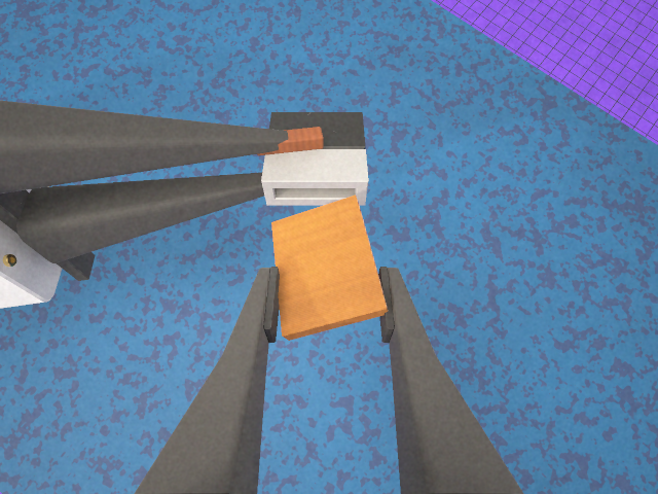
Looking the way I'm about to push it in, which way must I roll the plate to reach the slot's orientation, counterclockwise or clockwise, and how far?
Clockwise, 17.0°.

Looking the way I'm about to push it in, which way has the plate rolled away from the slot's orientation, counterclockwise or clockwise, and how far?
Counterclockwise, 17.0°.

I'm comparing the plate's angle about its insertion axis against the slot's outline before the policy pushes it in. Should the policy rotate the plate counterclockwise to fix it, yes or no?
No.

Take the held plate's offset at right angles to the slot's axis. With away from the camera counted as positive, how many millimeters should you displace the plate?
6 mm

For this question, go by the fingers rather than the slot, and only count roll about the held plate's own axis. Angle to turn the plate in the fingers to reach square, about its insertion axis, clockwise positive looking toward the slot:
+17.0°

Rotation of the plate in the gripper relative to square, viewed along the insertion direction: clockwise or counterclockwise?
Counterclockwise

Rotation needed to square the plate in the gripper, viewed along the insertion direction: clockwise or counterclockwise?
Clockwise

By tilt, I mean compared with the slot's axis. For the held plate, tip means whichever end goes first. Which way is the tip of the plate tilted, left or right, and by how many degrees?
Left, 9.3 degrees

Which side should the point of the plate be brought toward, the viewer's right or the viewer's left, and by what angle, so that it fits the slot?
The viewer's right, 9.3°
